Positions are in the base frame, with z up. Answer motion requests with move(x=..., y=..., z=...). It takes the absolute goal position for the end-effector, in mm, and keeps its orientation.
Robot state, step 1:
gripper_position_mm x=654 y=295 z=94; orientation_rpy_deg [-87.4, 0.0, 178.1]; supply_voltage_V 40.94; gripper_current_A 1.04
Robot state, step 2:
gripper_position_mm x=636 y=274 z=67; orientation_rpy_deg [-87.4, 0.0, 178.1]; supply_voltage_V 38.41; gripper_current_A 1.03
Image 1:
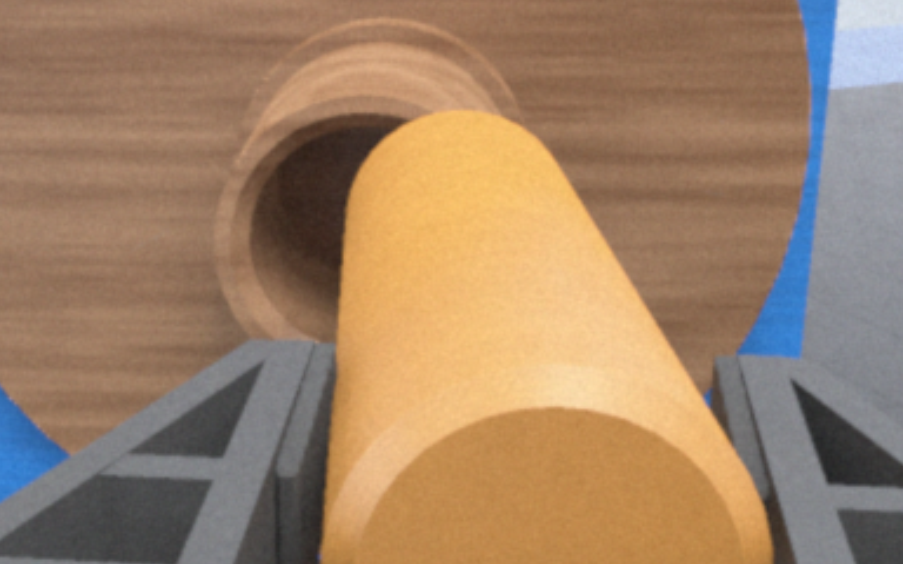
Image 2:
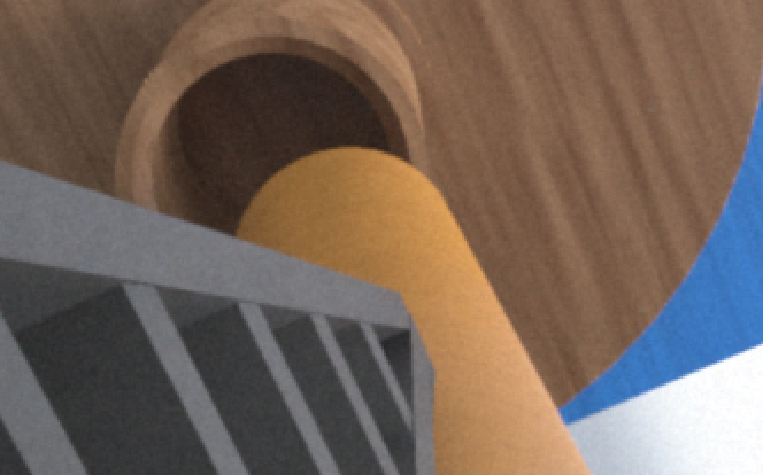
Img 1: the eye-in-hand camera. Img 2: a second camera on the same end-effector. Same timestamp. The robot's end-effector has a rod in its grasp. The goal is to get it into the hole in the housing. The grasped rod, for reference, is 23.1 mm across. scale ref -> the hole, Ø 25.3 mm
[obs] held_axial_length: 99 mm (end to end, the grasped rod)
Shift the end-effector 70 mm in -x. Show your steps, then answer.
Now at x=636 y=274 z=67
Move by x=-70 y=0 z=0
x: 636 - 70 = 566
y: 274 + 0 = 274
z: 67 + 0 = 67
Answer: move(x=566, y=274, z=67)
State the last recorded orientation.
[-87.4, 0.0, 178.1]
